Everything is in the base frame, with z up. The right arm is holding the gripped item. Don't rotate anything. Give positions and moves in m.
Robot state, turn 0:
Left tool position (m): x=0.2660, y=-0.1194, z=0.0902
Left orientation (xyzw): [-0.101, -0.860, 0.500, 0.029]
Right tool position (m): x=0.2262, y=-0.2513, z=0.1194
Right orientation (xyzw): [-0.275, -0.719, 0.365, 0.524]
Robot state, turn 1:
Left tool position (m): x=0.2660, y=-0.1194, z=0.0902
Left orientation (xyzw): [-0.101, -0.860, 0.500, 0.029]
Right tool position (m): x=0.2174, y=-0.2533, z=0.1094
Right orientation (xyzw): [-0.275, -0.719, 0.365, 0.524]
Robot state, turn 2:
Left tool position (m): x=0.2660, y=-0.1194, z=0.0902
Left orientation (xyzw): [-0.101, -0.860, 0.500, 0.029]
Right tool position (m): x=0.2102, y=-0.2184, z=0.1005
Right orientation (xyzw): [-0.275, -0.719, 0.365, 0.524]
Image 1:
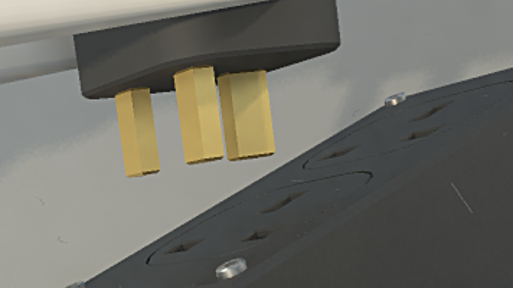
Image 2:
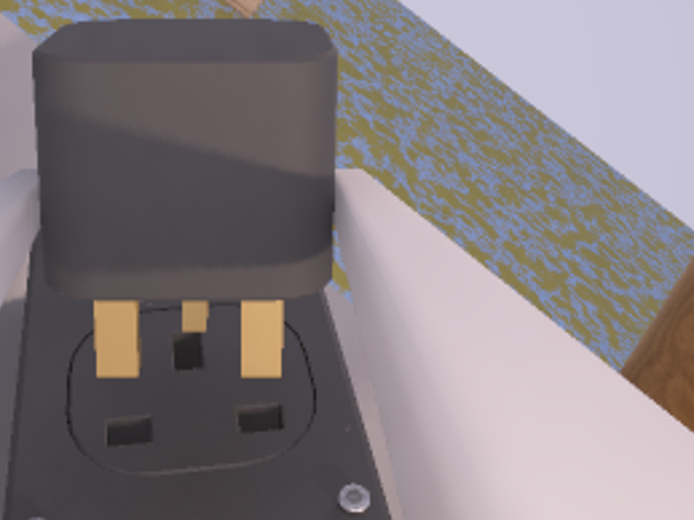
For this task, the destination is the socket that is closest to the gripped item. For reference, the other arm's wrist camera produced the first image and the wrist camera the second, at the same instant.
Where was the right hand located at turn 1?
x=0.2174, y=-0.2533, z=0.1094
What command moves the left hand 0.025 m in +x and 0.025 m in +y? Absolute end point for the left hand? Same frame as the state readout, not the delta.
x=0.2910, y=-0.0944, z=0.0902
